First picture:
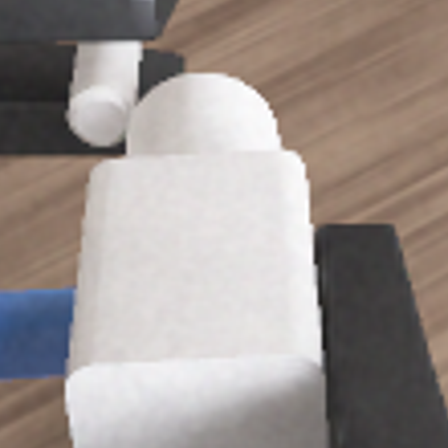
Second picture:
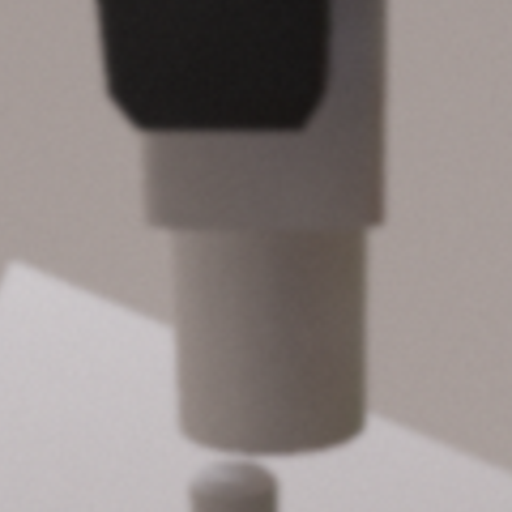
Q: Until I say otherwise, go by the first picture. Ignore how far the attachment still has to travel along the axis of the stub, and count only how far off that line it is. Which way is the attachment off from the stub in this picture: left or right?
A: right
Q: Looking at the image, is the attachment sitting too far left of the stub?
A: No
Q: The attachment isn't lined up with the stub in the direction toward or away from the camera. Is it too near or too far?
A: Too far
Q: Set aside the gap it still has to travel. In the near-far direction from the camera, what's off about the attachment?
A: It's too far from the camera.
